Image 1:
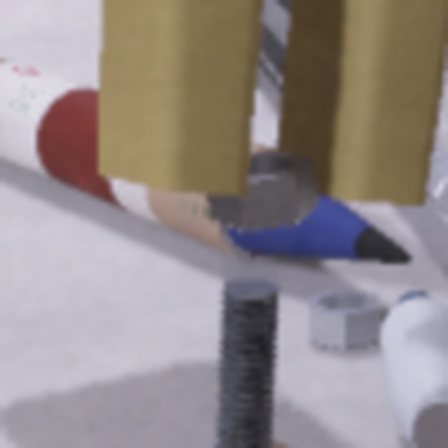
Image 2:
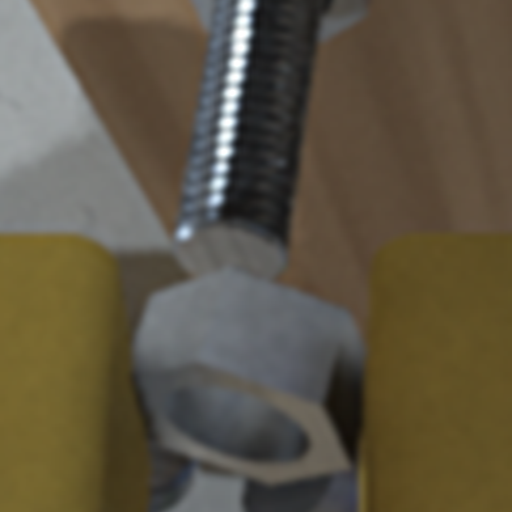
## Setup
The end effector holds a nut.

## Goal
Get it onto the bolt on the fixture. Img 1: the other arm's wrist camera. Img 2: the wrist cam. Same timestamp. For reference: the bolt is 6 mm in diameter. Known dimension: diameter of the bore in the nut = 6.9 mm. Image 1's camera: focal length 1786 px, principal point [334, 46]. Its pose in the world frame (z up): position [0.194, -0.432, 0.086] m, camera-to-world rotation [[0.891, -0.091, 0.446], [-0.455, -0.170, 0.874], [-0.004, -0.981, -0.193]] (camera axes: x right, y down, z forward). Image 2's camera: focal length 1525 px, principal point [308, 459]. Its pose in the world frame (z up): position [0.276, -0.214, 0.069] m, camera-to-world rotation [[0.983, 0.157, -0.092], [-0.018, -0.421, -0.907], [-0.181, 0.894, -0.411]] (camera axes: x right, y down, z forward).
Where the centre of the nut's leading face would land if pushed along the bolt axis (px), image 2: [282, 220]
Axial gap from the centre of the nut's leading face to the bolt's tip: 6.2 mm
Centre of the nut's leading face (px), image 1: [264, 215]
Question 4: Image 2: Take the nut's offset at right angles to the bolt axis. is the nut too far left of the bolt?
no
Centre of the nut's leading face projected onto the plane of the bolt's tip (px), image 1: [261, 274]
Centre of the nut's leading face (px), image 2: [267, 331]
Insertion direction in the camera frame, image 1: [-0.05, 0.99, 0.14]
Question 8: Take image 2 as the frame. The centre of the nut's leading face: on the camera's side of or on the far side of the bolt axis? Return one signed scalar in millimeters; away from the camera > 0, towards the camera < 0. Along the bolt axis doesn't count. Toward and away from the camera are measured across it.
-4.0
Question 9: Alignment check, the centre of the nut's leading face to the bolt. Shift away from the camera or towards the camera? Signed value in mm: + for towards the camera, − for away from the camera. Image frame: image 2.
-4.0
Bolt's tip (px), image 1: [250, 286]
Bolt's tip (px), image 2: [229, 258]
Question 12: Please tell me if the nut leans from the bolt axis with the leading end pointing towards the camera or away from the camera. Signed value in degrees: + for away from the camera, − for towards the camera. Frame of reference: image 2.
-1
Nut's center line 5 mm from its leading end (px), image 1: [259, 167]
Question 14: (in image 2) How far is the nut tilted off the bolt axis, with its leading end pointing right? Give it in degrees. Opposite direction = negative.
9
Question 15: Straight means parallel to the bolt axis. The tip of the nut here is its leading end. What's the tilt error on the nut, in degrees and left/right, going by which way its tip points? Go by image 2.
9° right
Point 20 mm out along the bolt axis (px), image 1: [260, 86]
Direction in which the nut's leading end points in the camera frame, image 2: [0.26, -0.87, 0.42]
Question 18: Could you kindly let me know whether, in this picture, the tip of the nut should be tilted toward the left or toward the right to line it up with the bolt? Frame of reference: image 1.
The tip should be tilted toward the left.
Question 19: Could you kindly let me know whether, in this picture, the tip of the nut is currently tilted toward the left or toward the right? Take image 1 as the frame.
The tip is tilted toward the right.
